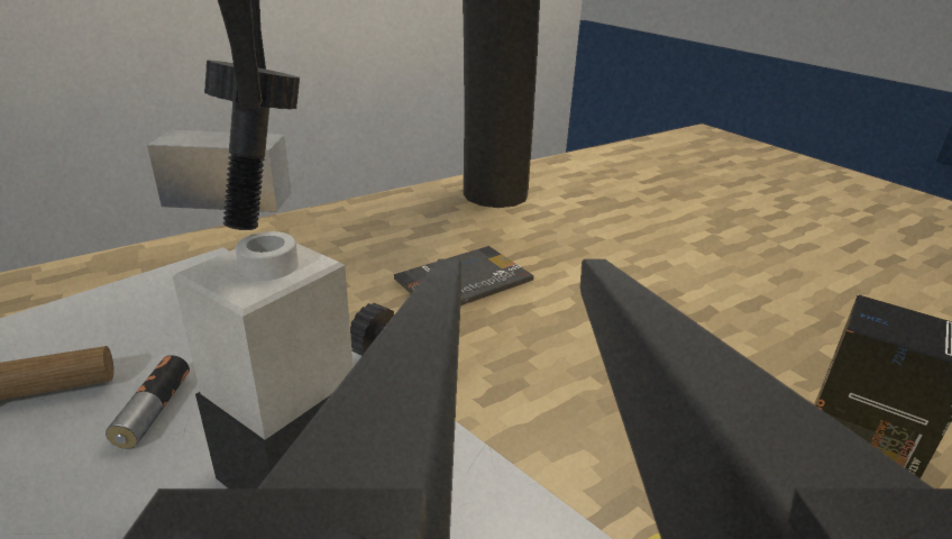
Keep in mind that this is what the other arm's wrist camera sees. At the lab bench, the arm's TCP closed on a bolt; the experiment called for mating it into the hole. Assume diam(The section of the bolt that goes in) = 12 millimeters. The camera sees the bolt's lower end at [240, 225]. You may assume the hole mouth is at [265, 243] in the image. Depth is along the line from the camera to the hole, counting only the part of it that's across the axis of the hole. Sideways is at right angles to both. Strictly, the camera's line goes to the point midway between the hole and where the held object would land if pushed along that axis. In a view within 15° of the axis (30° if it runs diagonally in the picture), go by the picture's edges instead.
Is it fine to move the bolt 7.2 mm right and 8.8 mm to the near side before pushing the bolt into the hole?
No. Tilt the bolt's top 13 degrees left and 8 degrees to the near side, pivoting on its tip. Then make that move, and guide it straight in.
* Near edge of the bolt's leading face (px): [241, 230]
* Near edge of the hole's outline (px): [267, 251]
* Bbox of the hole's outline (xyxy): [246, 235, 284, 252]
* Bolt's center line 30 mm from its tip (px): [248, 140]
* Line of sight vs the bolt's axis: 74 degrees
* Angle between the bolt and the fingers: 16 degrees
